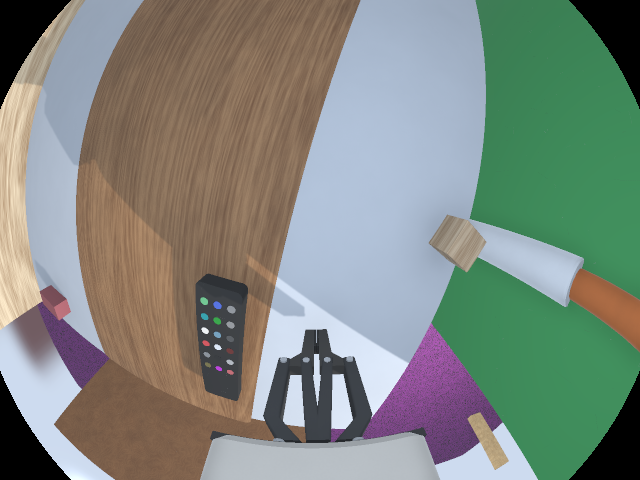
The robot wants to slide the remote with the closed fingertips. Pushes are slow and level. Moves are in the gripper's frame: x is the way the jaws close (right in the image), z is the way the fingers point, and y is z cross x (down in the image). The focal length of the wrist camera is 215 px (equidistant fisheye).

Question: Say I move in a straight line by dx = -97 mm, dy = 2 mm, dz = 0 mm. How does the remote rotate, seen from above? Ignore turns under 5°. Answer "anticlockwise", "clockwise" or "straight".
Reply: anticlockwise

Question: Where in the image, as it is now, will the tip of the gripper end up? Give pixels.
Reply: (208, 328)
